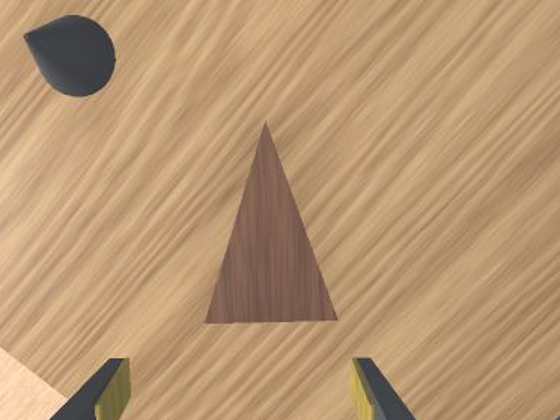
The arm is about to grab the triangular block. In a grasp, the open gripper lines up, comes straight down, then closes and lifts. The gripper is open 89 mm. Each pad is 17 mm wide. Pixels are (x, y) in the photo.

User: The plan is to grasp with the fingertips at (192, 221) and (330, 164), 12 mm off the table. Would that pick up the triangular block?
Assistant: Yes.
